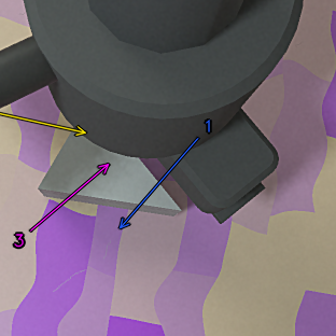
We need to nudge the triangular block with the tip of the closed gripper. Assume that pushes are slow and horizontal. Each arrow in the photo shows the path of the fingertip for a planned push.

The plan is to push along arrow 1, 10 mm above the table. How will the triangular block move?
It slides, and turns clockwise by about 45° (seen from above).
